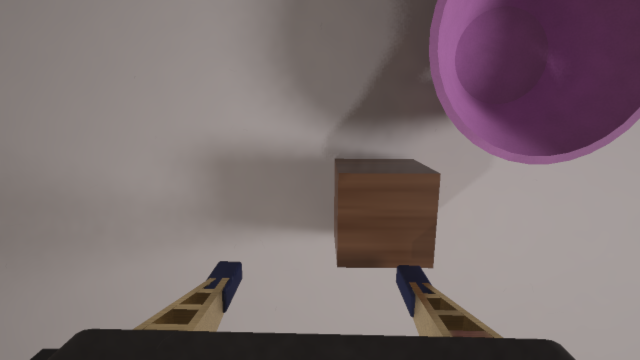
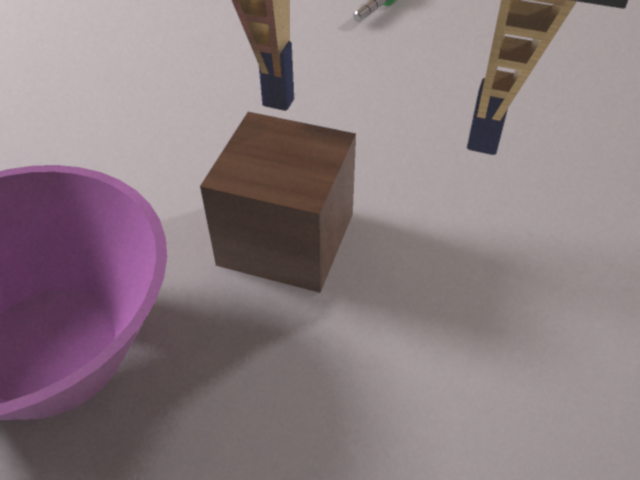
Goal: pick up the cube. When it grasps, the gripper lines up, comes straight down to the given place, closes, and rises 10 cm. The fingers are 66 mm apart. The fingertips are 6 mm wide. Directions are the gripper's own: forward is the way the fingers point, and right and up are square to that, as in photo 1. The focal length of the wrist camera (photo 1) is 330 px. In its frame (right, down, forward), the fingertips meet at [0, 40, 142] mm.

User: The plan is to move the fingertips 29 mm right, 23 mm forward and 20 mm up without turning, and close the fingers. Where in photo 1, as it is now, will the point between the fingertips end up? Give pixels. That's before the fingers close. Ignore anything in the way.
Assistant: [380, 213]

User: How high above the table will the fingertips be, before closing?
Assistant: 29 mm

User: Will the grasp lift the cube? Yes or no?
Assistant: Yes
